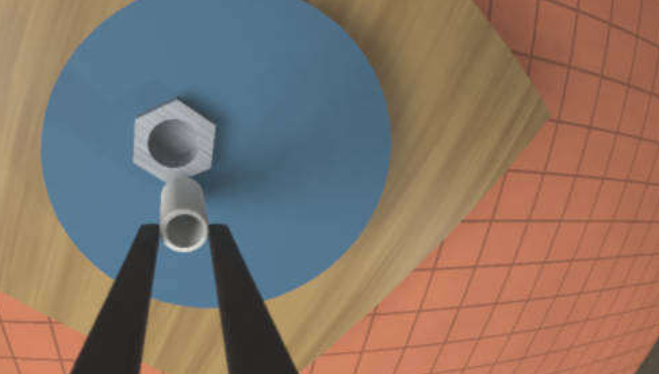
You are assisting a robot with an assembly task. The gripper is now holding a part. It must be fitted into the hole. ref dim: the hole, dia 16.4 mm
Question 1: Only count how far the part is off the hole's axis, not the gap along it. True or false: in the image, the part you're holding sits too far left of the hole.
False

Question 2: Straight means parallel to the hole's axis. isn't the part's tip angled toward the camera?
no

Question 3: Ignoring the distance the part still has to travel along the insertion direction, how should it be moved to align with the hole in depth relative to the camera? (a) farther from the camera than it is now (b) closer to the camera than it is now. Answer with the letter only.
b

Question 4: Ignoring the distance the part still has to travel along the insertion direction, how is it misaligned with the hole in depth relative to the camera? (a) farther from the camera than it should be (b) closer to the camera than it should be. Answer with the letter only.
a
